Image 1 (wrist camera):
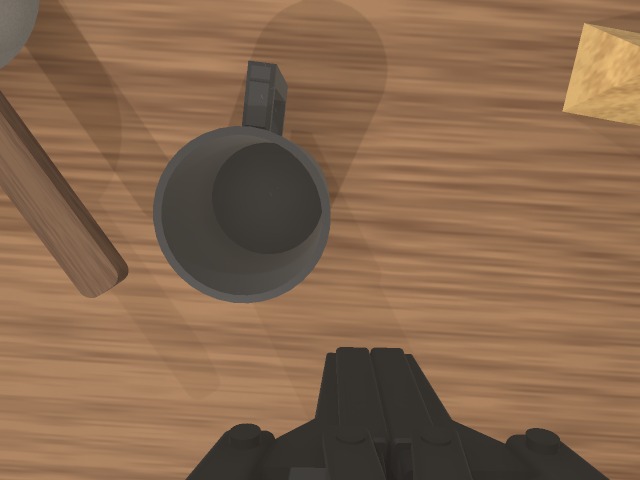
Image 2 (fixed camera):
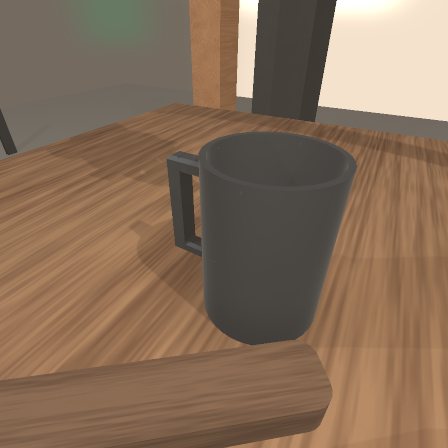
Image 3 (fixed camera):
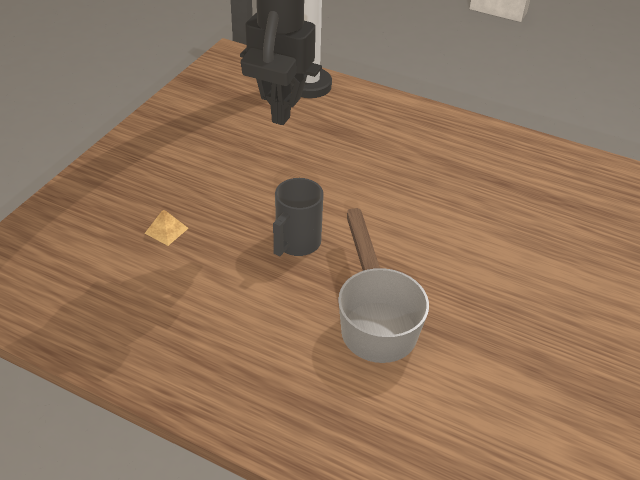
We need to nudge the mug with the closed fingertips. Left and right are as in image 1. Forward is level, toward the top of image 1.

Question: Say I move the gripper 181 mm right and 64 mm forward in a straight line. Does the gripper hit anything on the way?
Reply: No
